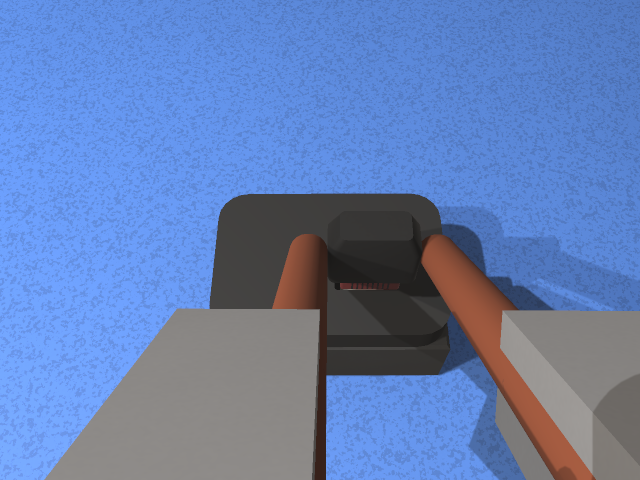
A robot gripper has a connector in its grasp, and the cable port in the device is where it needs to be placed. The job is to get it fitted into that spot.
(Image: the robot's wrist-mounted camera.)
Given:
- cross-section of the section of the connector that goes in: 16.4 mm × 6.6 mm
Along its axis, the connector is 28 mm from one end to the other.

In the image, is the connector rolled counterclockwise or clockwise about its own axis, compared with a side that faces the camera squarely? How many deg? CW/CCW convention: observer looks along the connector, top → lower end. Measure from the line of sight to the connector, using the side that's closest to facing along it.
8° counterclockwise

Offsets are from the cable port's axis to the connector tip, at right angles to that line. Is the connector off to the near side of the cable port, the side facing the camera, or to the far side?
near

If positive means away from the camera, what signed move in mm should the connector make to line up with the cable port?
+3.8 mm
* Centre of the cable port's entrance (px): (362, 279)
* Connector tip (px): (369, 279)
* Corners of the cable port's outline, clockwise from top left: (334, 269), (390, 268), (391, 289), (334, 290)
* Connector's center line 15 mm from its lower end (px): (372, 252)
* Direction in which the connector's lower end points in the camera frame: [0.00, 0.52, 0.86]
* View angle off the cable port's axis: 28°

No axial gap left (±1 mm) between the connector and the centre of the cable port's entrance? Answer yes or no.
No
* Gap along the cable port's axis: 7.9 mm
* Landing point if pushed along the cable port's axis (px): (367, 291)
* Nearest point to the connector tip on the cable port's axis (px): (364, 266)
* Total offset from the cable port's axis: 4.3 mm
